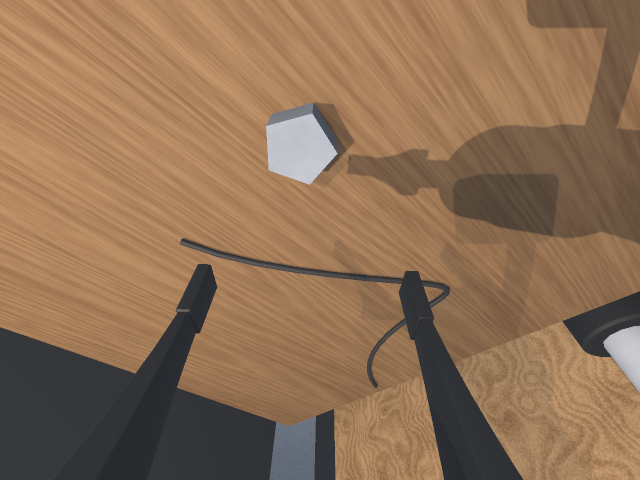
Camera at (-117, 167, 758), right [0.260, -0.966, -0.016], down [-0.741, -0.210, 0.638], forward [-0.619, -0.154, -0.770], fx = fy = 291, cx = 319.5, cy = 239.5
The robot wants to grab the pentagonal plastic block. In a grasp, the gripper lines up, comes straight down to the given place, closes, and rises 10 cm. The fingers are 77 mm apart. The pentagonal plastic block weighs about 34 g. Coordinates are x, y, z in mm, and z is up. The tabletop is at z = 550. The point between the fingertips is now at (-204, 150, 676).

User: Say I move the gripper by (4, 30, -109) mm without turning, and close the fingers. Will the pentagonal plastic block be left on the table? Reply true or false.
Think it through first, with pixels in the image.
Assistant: Open fingertips: (217, 145) and (330, 149)
Their height above the table: 17 mm
Way in: a finger hits the pentagonal plastic block at (332, 144).
Answer: true

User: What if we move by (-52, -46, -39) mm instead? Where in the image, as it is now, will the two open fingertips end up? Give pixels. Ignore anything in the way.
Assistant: (301, 297) and (419, 301)

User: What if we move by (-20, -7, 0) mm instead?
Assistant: (229, 308) and (397, 313)

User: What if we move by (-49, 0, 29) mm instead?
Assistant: (191, 398) and (366, 403)
